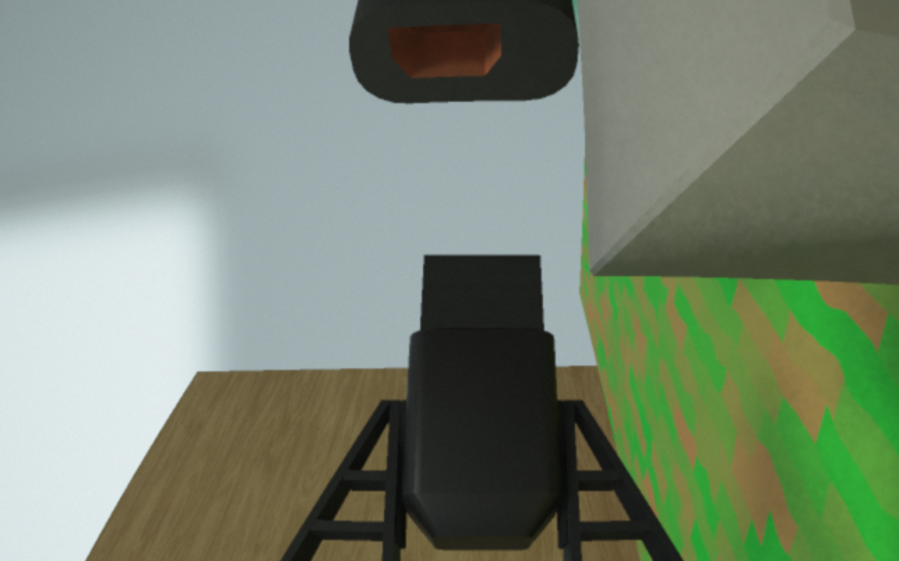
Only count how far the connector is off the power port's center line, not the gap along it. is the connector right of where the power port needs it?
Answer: yes
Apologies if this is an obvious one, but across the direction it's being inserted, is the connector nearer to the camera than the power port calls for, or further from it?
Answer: further
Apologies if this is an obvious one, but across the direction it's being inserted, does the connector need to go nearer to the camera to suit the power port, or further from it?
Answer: nearer
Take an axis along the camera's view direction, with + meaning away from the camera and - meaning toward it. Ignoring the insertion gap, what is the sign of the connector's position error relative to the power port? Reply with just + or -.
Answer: +
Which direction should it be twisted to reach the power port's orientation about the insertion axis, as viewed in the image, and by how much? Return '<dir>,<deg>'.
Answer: counterclockwise,2
